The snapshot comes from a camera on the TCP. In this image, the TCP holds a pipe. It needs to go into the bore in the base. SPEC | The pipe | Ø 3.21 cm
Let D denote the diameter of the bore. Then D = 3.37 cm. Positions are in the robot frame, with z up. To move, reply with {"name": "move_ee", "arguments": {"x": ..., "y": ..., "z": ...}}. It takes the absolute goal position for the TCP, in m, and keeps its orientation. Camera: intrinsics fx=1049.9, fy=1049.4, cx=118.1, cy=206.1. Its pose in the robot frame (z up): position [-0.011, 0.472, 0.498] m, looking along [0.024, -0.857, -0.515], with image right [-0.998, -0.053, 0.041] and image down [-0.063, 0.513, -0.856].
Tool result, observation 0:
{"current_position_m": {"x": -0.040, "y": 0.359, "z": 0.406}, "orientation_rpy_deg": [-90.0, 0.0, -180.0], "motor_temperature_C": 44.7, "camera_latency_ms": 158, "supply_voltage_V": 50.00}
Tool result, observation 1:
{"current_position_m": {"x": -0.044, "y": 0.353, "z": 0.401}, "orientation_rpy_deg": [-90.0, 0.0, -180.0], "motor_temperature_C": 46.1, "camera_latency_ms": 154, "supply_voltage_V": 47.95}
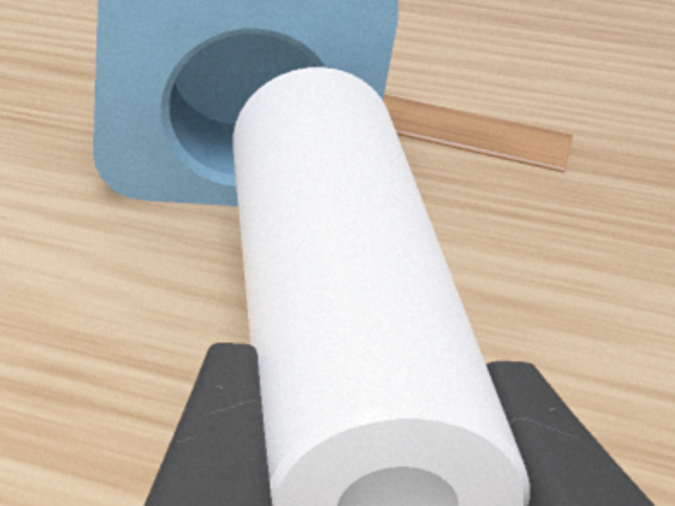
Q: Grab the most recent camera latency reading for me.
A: 154 ms

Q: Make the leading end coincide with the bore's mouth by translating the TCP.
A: {"name": "move_ee", "arguments": {"x": -0.031, "y": 0.343, "z": 0.402}}

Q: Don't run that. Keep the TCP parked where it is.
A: {"name": "move_ee", "arguments": {"x": -0.044, "y": 0.353, "z": 0.401}}

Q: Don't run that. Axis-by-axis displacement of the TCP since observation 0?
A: {"x": -0.004, "y": -0.006, "z": -0.005}

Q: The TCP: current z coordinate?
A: 0.401 m
